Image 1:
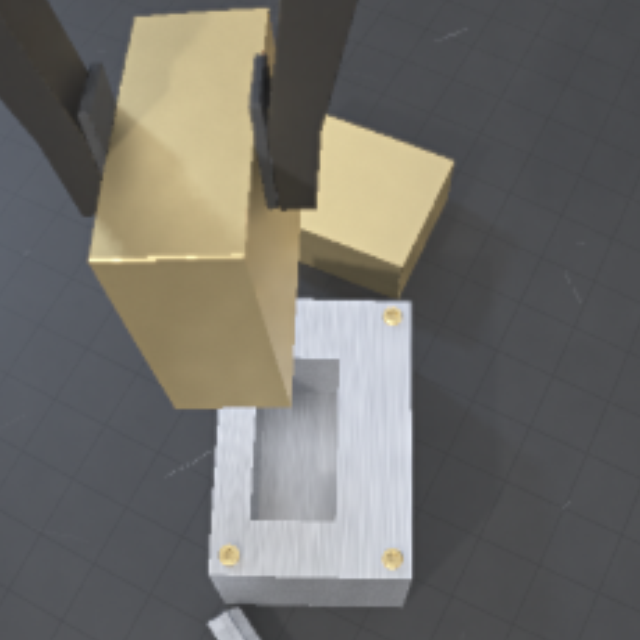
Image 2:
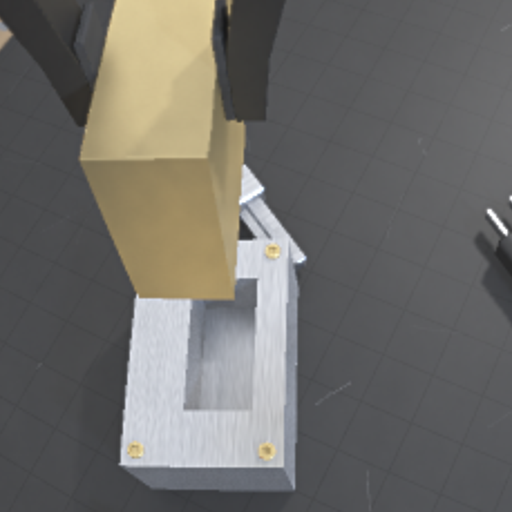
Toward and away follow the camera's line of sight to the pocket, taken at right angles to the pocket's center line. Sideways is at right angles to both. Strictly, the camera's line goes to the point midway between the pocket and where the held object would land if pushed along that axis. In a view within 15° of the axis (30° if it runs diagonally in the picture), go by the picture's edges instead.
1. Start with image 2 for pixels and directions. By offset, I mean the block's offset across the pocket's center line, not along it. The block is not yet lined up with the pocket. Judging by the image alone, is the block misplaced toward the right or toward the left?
Toward the right
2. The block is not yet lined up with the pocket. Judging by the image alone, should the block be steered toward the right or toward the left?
Toward the left
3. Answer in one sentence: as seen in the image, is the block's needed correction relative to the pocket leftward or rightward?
Its needed correction is leftward.
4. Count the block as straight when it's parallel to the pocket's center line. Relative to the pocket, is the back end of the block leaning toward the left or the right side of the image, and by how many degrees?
Toward the right side, 4 degrees
